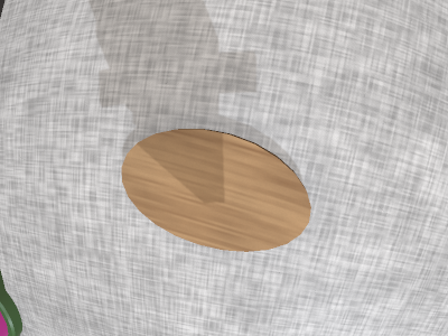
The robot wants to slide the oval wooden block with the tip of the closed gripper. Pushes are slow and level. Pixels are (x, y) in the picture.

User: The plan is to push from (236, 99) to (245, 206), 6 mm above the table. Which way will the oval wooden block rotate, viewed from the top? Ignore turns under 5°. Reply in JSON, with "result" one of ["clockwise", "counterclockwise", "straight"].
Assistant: {"result": "clockwise"}
